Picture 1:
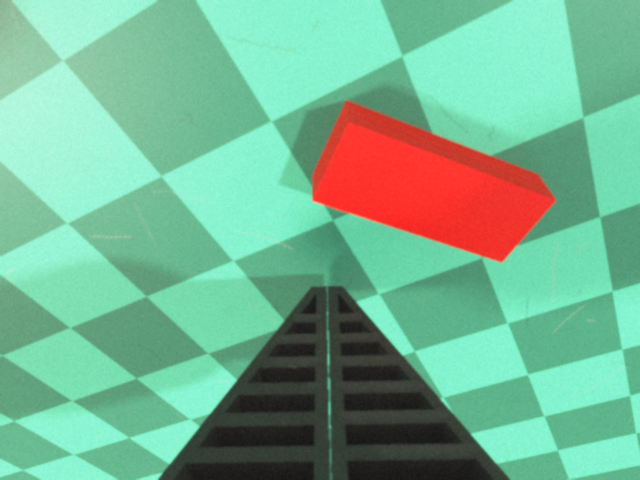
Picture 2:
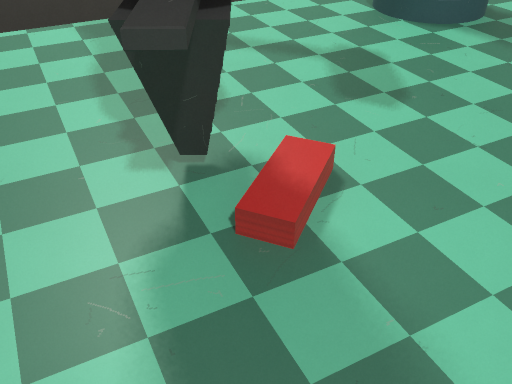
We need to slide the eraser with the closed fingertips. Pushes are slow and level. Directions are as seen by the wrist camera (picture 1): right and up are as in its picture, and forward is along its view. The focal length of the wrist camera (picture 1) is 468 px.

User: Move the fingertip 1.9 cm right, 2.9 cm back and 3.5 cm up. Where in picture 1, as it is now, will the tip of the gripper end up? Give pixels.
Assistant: [411, 166]

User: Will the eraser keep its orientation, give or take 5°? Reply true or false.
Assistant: false
